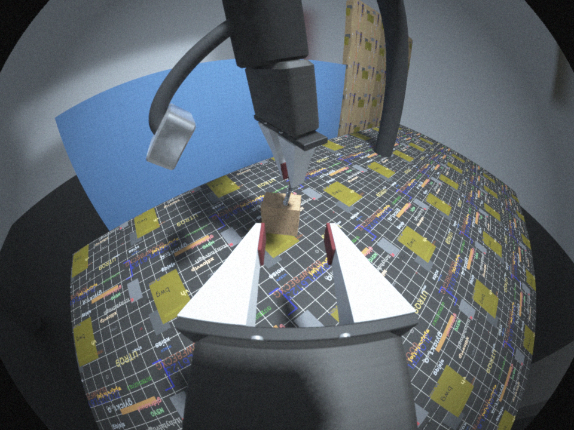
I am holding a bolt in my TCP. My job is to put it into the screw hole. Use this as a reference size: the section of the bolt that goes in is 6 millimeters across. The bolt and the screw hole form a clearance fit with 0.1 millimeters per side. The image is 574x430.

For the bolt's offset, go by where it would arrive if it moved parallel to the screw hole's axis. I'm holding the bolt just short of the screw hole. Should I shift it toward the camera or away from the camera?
I should shift it away from the camera.
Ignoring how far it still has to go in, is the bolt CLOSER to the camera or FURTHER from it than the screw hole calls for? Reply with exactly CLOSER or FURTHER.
CLOSER
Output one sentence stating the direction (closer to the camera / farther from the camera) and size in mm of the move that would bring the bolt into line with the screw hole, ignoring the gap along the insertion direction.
Move it 10 mm farther from the camera.
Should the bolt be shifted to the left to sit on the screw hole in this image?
No
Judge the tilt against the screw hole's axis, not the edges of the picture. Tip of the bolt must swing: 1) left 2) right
2
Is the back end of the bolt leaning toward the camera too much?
No
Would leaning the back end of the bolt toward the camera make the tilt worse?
No
